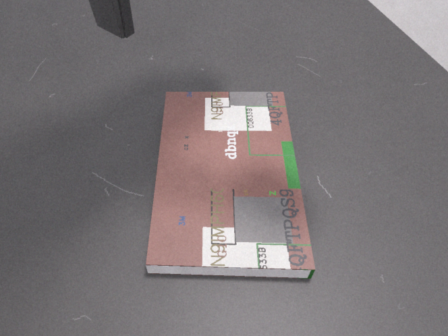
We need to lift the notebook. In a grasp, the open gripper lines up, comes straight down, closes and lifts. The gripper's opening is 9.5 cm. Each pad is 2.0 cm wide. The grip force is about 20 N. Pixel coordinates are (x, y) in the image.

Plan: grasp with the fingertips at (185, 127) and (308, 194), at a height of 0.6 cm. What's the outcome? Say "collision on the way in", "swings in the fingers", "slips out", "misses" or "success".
collision on the way in
